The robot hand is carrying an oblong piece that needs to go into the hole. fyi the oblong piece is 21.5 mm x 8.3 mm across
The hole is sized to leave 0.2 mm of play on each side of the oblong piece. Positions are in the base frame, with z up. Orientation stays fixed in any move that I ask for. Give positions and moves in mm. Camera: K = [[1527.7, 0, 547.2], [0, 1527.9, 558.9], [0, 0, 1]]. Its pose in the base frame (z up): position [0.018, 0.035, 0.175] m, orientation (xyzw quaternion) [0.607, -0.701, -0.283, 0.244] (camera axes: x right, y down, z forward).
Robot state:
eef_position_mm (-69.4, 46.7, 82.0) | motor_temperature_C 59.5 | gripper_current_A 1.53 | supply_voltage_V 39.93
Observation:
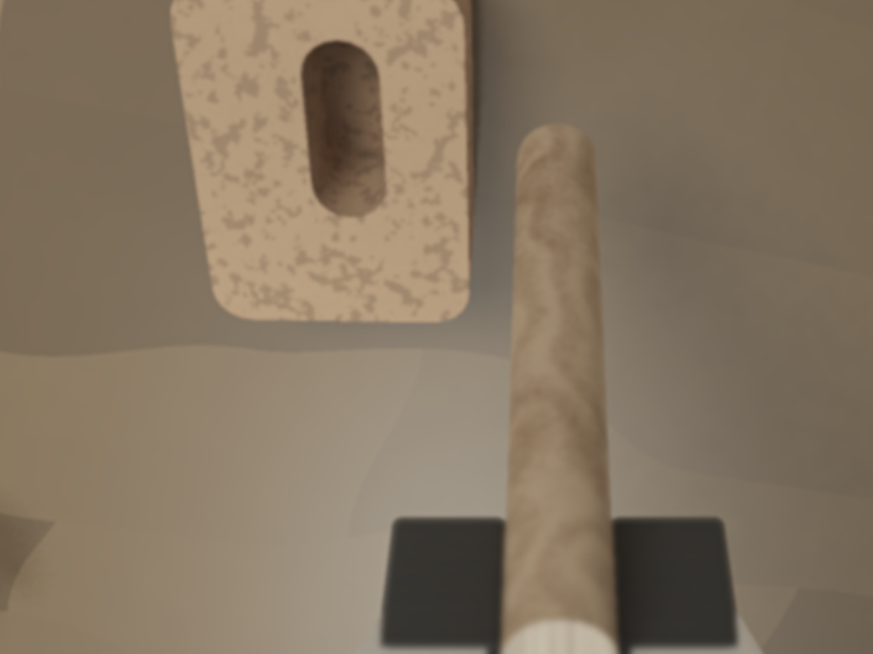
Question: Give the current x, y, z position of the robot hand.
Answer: (-69.4, 46.7, 82.0)
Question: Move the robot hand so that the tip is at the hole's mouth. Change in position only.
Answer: (6.4, 23.2, -12.6)
